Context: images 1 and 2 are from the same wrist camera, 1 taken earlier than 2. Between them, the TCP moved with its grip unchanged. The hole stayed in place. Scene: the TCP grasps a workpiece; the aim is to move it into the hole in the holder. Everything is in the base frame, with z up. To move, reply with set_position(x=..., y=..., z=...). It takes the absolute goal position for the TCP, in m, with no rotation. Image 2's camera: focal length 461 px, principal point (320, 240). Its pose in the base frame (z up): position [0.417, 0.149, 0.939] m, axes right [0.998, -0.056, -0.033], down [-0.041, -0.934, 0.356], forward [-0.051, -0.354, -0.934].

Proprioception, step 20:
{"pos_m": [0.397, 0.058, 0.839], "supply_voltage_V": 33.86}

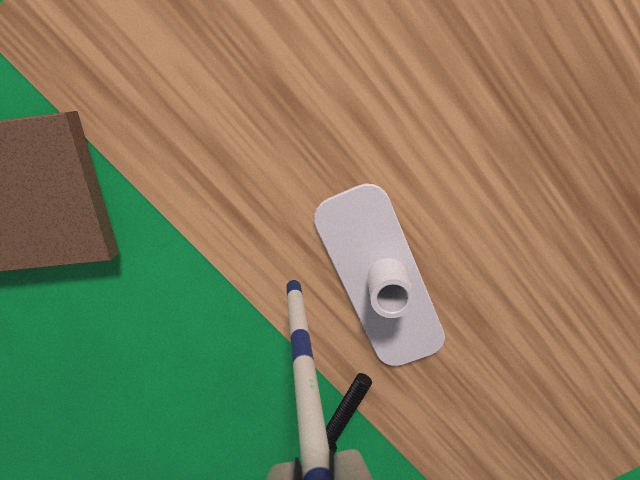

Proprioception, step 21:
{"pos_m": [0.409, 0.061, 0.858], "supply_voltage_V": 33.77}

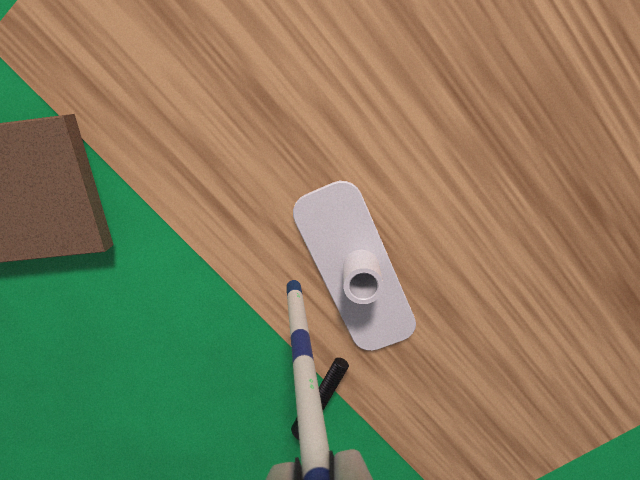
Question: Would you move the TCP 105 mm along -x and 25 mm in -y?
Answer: set_position(x=0.304, y=0.036, z=0.858)
